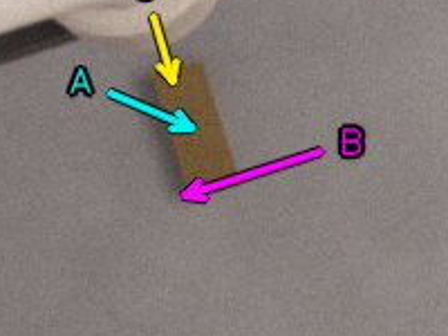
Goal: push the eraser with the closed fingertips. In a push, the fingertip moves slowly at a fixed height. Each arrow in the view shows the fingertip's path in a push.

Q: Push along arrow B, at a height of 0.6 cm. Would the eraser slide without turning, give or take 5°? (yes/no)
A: no
